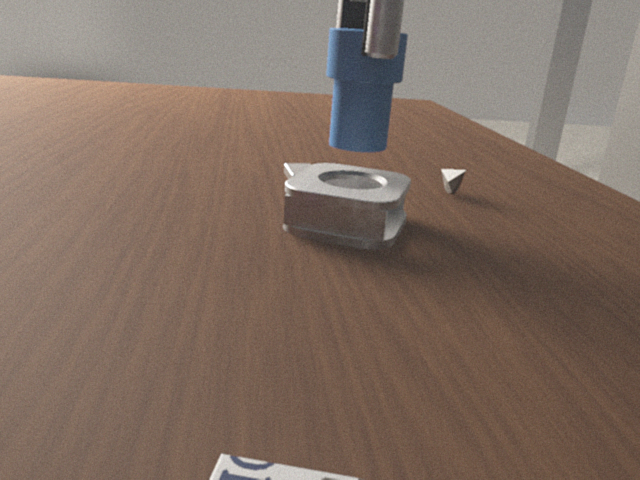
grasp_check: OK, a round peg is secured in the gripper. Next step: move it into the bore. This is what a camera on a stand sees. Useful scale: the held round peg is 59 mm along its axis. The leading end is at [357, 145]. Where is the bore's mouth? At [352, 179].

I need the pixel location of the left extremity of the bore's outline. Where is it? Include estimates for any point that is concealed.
[321, 176]
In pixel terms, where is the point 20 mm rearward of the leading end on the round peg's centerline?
[361, 108]
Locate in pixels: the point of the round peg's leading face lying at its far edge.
[358, 140]
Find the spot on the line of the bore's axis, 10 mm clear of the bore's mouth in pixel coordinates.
[354, 160]
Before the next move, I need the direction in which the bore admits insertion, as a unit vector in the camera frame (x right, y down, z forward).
[-0.07, 0.93, 0.37]
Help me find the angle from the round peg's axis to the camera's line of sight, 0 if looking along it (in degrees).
78
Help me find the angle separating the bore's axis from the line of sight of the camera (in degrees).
75
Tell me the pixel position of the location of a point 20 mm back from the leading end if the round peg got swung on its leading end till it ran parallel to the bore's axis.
[361, 108]
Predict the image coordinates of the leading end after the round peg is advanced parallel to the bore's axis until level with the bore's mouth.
[355, 167]
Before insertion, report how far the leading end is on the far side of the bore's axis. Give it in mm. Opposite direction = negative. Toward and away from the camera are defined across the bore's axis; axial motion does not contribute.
+24.8
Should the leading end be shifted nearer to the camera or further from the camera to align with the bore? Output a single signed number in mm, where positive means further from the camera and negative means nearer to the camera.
-24.8
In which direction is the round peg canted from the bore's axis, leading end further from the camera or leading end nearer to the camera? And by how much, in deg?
0°
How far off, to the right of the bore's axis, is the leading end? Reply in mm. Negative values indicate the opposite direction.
+1.1
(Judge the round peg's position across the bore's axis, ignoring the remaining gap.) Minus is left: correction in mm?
-1.1 mm
